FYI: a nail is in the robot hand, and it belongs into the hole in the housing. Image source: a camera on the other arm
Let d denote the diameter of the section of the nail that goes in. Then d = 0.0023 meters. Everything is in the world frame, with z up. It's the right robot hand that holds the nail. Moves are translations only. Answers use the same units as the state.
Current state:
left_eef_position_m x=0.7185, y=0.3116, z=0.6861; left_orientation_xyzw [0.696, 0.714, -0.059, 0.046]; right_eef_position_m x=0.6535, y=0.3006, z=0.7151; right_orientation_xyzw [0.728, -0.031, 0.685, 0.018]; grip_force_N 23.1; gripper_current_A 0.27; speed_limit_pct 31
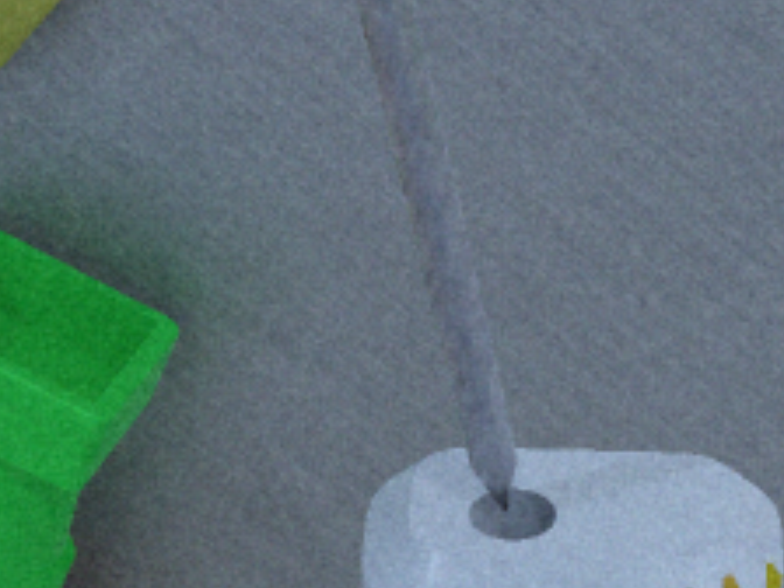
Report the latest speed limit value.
31%
